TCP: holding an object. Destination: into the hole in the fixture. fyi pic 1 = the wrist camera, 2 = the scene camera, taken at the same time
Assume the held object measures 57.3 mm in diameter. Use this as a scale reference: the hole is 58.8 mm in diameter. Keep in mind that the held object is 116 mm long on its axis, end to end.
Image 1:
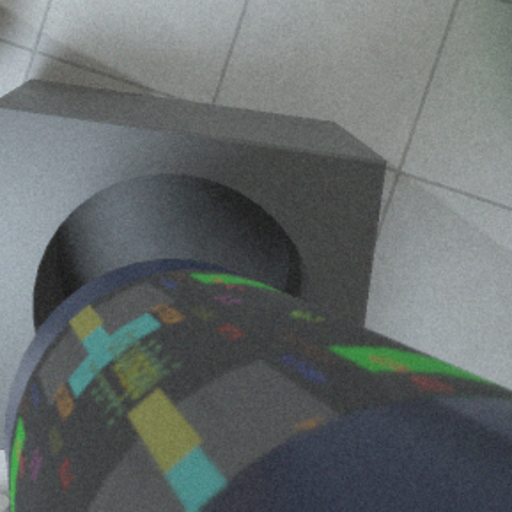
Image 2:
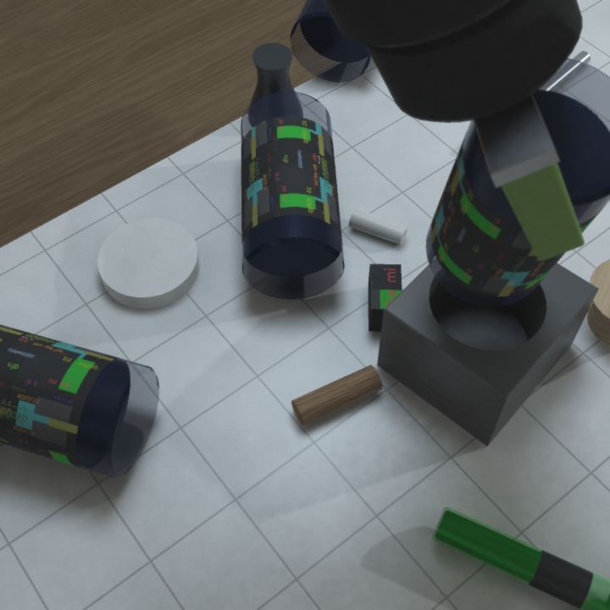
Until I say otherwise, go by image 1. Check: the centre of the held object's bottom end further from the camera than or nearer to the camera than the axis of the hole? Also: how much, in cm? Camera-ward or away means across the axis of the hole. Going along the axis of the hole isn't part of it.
0.75 cm further

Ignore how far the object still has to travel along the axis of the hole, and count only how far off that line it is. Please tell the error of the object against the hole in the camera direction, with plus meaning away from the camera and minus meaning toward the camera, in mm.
+7.5 mm
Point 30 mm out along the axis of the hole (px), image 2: (498, 264)
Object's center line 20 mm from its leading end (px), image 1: (202, 472)
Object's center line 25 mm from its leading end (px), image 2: (498, 229)
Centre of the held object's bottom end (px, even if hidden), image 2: (485, 250)
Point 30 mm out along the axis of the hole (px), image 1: (172, 374)

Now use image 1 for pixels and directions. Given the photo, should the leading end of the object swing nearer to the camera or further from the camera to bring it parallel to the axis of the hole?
Nearer
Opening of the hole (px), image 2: (487, 299)
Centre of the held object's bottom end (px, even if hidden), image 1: (172, 431)

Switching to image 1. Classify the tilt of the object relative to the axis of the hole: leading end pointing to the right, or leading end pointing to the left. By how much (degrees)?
13° left

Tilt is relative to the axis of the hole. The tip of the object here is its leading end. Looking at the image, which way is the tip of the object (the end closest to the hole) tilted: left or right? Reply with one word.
left

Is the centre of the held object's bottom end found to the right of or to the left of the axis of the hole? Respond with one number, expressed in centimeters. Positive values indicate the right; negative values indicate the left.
-0.02
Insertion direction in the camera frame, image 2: [0.01, 0.55, 0.83]
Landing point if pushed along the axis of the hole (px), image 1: (171, 349)
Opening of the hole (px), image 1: (171, 314)
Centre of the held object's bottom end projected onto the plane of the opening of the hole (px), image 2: (474, 293)

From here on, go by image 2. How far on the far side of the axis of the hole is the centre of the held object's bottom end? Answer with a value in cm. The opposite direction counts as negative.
0.20

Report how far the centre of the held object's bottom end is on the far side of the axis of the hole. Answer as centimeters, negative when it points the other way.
0.20
